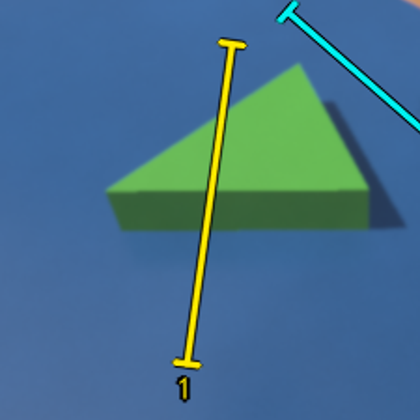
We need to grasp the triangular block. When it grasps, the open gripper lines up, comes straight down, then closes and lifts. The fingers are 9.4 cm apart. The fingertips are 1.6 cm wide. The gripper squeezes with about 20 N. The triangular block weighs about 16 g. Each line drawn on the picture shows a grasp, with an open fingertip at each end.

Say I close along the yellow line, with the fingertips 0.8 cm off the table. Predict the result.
It's held firmly, and lifts cleanly.
